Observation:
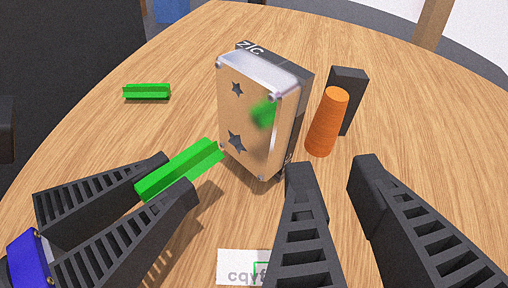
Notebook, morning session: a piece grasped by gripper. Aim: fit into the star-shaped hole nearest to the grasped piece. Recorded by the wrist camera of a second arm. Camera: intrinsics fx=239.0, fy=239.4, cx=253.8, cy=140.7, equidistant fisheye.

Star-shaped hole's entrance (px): [236, 142]
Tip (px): [215, 148]
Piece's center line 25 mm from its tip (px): [187, 168]
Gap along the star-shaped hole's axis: 19.9 mm
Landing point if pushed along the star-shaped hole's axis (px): [236, 134]
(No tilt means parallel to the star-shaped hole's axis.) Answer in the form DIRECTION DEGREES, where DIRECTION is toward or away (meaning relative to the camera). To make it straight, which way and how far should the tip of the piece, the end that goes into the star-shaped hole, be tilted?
toward 4
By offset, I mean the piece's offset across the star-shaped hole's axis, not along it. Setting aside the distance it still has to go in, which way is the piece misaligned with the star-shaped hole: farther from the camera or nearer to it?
Nearer
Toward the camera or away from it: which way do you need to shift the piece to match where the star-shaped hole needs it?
Away
